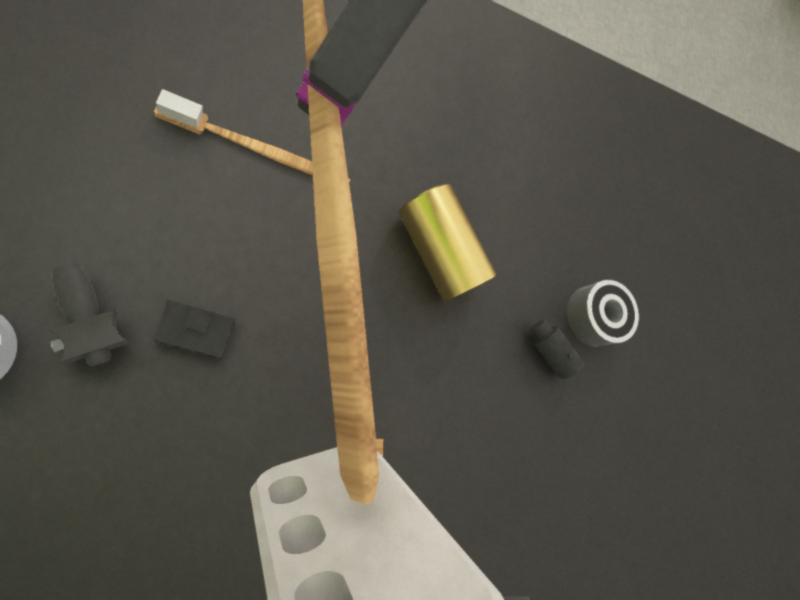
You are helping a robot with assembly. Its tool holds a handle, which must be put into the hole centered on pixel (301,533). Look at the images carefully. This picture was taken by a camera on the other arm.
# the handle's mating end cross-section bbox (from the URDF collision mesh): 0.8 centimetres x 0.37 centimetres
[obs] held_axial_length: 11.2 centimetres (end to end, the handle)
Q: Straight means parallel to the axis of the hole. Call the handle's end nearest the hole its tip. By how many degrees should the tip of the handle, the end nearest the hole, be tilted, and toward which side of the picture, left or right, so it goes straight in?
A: 5° to the right
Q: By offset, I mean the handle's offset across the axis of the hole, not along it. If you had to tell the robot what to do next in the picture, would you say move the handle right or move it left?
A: I'd say move it left.
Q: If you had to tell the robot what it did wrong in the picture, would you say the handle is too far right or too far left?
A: I'd say it's too far right.
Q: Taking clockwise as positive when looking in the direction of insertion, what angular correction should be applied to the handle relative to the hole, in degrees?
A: 26°
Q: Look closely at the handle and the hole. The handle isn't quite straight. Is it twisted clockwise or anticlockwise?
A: anticlockwise
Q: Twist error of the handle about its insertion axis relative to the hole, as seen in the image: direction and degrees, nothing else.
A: counterclockwise 26°
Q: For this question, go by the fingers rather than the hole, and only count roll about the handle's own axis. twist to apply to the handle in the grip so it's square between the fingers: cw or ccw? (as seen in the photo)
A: cw
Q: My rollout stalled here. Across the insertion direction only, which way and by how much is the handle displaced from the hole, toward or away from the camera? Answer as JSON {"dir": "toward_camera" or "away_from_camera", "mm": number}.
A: {"dir": "toward_camera", "mm": 3}
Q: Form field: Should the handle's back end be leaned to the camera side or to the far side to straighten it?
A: The back end should be leaned 5° to the camera side.
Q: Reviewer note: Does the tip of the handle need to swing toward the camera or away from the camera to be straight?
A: The tip needs to swing 5° away from the camera.
